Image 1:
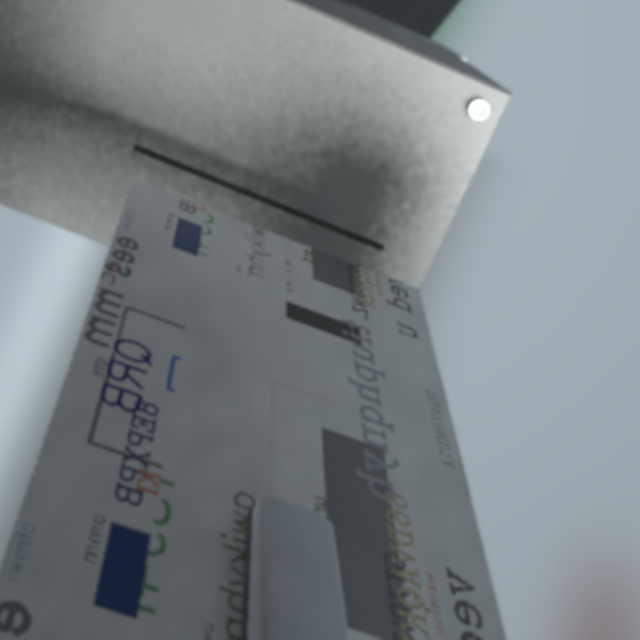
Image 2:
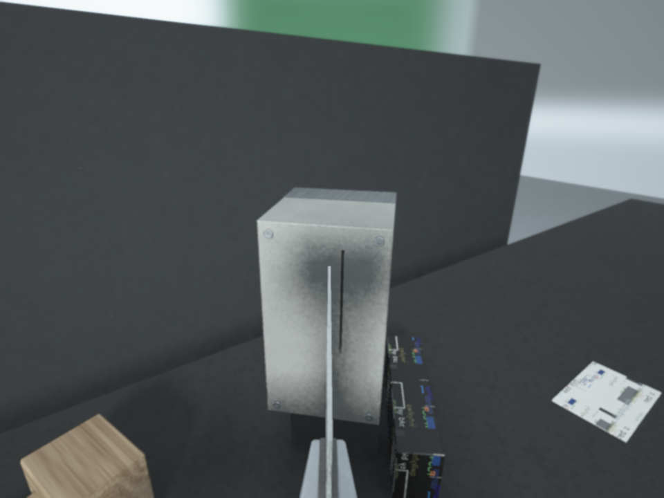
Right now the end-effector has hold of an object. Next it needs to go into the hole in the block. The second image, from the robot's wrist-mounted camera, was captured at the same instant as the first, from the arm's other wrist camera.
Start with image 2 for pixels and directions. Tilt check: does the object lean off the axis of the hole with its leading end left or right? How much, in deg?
Left, 9°
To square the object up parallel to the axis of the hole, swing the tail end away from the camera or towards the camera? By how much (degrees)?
Away, 5°
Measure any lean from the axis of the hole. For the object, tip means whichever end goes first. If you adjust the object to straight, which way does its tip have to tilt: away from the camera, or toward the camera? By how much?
Toward the camera, 5 degrees
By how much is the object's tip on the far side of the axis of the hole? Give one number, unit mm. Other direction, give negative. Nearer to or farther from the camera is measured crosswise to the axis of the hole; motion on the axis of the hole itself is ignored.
-1.9
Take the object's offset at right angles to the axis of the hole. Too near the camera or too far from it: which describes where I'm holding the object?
Too near the camera.
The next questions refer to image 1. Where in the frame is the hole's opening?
x=260, y=198
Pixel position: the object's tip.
x=278, y=237
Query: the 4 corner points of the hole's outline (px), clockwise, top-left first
x=139, y=145, x=381, y=243, x=378, y=249, x=136, y=151
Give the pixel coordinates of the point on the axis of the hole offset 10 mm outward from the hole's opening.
x=260, y=214
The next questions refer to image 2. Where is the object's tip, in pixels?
x=328, y=327
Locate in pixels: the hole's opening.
x=341, y=304
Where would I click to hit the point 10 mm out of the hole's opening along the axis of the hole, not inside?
x=338, y=315
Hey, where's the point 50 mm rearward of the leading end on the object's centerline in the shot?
x=328, y=416
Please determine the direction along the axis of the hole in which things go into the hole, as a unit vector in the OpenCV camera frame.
[0.17, -0.35, 0.92]
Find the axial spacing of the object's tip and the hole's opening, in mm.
24.8 mm
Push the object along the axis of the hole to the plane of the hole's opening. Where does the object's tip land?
x=337, y=299
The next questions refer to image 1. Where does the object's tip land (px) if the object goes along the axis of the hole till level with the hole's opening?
x=275, y=194
